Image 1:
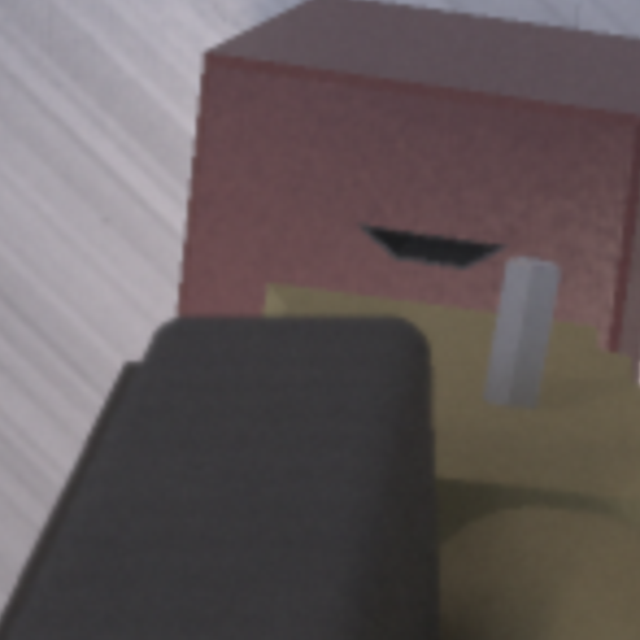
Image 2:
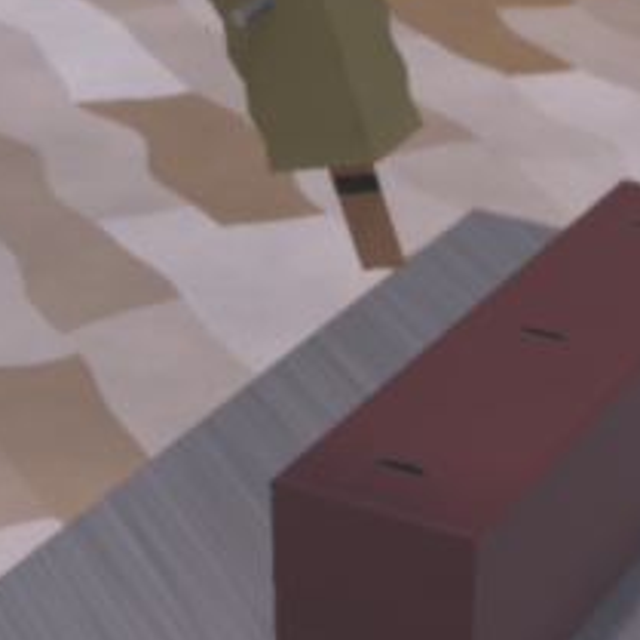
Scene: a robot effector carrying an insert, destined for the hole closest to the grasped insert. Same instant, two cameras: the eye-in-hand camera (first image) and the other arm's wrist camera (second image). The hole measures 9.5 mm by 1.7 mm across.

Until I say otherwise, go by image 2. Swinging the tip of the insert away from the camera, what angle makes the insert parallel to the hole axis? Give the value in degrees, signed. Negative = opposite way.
4

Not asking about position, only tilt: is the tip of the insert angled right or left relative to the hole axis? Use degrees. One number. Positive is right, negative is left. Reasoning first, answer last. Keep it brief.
Tip at (386, 267)
30 mm back along its center line: (310, 40)
If it were straight, that would be at (388, 35)
The difference has a component of 77.5 px left
At about 8.26 px/mm, that's 77.5 / 8.26 = 9.4 mm
Its tail end leans asin(9.4 / 30) = 18° that way, so its tip points right
Final answer: 18

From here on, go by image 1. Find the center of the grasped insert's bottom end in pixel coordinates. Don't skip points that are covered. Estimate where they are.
(376, 351)

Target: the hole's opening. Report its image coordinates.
(431, 249)

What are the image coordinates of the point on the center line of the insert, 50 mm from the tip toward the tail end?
(548, 633)

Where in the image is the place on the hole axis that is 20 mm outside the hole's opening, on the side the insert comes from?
(374, 320)

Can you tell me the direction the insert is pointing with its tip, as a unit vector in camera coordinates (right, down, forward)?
[-0.25, -0.09, 0.96]

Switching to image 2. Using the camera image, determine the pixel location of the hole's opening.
(399, 464)

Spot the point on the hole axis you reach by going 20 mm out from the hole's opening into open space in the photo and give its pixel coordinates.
(400, 331)

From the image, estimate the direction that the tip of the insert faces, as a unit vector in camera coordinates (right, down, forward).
[0.27, 0.80, 0.54]

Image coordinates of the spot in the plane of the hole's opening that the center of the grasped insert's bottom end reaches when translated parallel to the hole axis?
(385, 463)

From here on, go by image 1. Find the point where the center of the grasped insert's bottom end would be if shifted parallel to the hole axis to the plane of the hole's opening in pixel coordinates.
(457, 243)

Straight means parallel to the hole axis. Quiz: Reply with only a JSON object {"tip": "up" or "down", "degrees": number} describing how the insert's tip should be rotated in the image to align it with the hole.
{"tip": "up", "degrees": 3}

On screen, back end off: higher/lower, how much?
Higher, 3°
